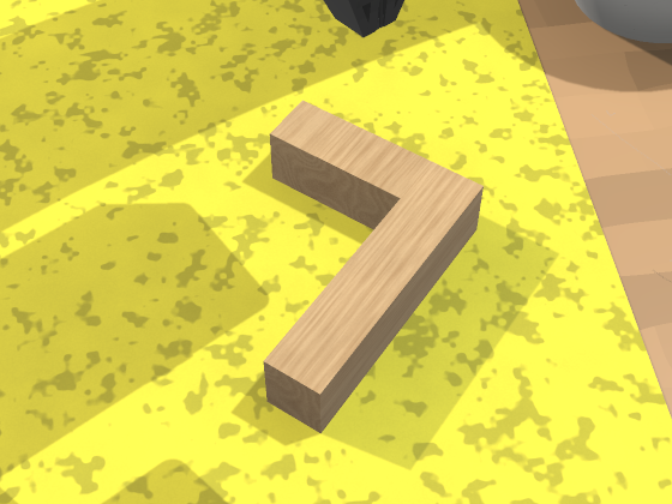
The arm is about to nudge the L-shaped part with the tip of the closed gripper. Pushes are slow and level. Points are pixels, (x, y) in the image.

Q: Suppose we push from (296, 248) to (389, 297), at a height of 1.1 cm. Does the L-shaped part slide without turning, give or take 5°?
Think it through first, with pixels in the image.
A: In the image, it goes mostly right.
The center of mass is at (368, 244).
The push's line passes below the center of mass.
Pushing right, below the center of mass, turns it counterclockwise.
Answer: No.
